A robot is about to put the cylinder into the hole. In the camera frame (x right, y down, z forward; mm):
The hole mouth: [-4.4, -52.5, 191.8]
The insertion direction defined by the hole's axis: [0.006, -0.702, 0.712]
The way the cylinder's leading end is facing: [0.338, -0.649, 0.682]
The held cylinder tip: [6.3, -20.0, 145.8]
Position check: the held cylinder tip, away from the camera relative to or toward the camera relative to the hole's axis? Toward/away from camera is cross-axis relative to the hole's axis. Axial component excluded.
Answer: Toward
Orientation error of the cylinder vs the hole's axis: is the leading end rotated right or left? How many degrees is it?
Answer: Right, 19°
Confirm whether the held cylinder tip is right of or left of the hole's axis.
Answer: Right
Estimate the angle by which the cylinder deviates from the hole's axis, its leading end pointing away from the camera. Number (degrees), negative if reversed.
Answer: +1
